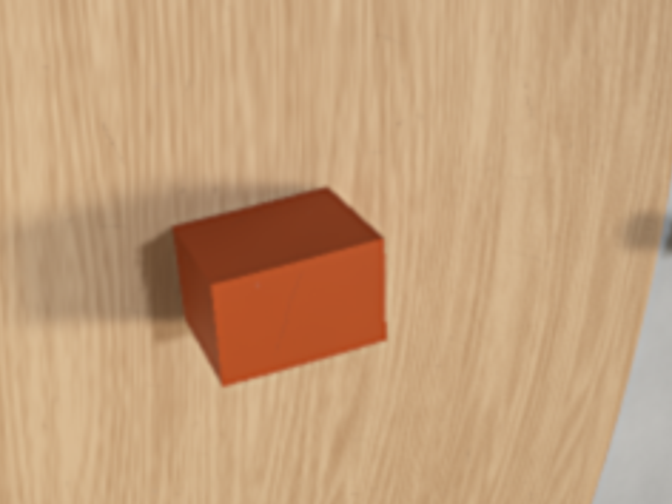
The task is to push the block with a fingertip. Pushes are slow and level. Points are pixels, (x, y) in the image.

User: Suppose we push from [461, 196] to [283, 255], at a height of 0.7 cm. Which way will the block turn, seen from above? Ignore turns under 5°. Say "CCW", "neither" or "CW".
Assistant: neither
